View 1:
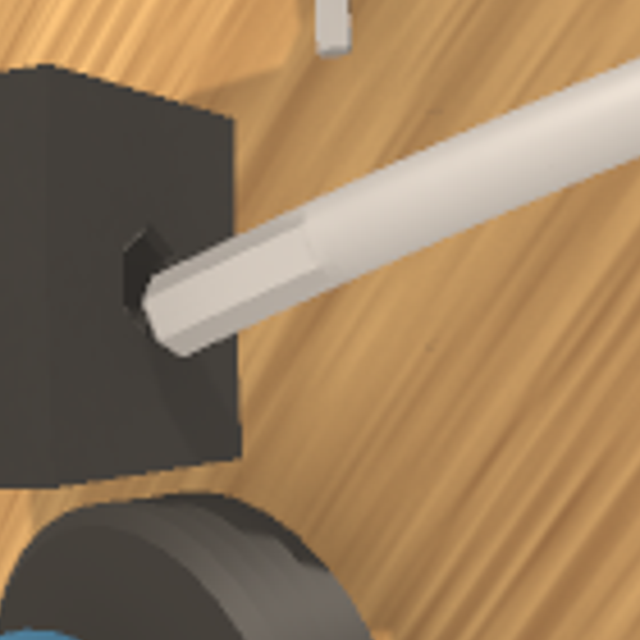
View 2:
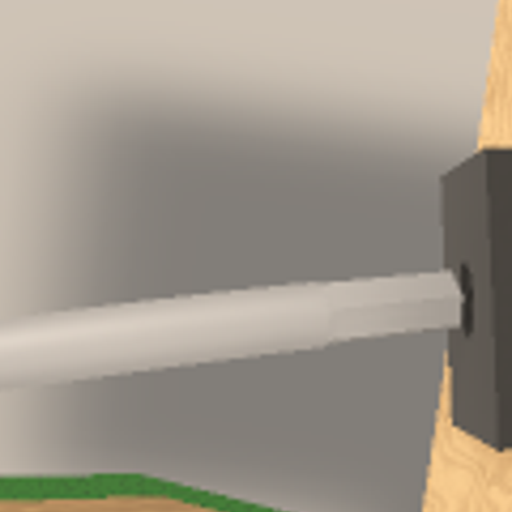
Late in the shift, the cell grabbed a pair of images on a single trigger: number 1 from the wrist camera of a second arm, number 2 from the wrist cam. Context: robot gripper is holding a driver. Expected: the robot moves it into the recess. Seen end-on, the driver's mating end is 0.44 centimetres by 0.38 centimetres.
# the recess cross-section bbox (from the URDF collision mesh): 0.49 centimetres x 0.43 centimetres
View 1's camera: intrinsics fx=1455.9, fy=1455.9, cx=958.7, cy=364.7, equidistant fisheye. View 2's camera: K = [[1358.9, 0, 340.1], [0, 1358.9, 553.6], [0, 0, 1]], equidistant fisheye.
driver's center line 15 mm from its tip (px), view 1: x=413, y=203
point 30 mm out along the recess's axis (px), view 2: x=22, y=325
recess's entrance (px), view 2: x=466, y=300
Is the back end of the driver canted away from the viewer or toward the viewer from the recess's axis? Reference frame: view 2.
toward
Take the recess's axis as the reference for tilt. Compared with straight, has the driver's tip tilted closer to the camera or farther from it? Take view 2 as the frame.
Farther from the camera.
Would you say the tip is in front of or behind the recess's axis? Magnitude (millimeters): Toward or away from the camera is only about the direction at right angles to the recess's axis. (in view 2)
behind, 2.0 mm
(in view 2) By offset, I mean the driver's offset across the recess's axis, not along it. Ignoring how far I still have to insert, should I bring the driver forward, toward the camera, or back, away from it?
I should bring it forward.
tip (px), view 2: x=451, y=300
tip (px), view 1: x=163, y=319
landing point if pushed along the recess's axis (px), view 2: x=462, y=299
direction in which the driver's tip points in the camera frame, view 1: [-0.93, 0.37, -0.04]
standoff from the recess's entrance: 0.7 mm
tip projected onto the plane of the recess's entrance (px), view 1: x=151, y=319
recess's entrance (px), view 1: x=150, y=281
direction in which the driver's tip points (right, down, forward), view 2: [0.92, -0.17, 0.36]
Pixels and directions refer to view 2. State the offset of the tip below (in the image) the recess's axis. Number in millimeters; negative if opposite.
0.0
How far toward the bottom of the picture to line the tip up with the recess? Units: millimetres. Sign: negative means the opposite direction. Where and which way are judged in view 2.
0.0
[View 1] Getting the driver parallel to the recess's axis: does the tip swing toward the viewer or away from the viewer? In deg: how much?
away, 5 degrees
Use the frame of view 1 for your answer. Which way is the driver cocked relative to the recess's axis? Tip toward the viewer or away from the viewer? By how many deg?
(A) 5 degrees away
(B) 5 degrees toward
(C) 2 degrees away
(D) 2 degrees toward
B
